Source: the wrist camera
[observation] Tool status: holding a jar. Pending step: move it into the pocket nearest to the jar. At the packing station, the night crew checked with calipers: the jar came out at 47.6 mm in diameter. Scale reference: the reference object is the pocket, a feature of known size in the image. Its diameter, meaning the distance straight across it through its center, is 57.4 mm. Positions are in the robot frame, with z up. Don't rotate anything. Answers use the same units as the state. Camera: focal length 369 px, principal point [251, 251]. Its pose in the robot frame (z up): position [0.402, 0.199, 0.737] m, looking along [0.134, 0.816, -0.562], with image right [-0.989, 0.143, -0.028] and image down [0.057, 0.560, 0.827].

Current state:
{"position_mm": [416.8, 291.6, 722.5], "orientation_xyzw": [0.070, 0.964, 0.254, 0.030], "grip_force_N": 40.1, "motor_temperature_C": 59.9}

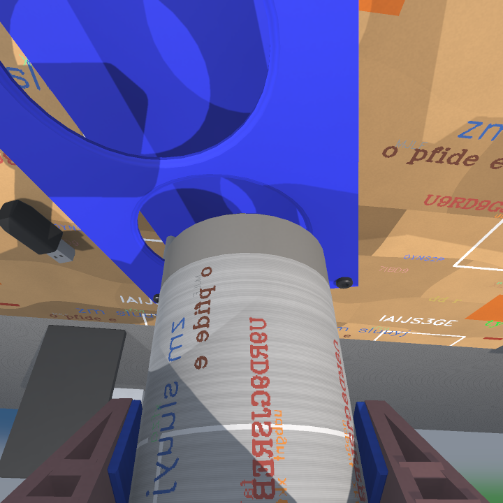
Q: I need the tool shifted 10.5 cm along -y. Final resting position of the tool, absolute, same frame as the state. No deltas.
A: [416.8, 186.6, 722.5]
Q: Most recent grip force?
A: 40.1 N
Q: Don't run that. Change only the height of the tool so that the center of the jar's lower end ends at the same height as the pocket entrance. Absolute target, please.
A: [416.8, 291.6, 709.0]
